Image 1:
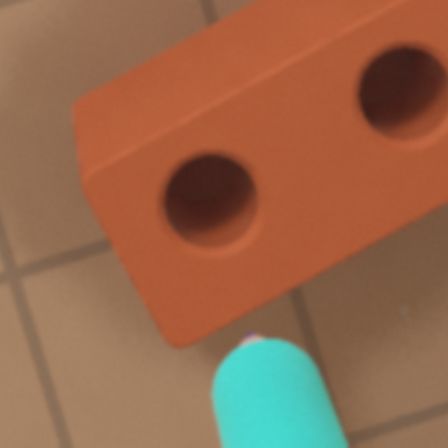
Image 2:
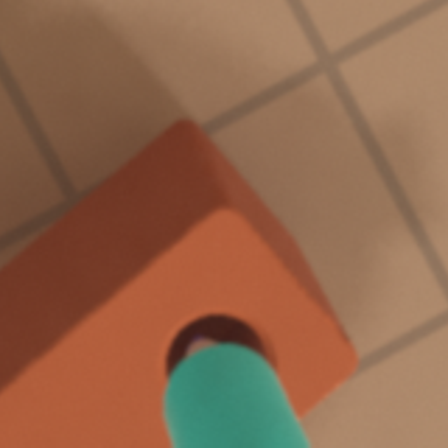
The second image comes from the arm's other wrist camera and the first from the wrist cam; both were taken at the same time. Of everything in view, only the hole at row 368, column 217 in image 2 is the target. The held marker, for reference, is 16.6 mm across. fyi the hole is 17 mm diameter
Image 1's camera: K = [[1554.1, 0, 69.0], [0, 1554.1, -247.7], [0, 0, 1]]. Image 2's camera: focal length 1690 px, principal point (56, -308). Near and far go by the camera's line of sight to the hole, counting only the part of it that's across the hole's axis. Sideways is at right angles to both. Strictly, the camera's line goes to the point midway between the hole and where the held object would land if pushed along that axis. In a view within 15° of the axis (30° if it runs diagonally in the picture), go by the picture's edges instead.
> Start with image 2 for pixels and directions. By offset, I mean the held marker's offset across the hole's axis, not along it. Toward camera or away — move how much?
15 mm away from the camera.

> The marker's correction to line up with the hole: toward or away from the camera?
Away

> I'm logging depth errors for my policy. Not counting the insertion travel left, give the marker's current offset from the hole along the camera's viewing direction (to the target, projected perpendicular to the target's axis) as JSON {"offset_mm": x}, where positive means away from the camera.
{"offset_mm": -15}

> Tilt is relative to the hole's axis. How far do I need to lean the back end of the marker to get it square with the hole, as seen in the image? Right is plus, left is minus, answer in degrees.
-2°

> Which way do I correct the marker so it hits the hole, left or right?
right
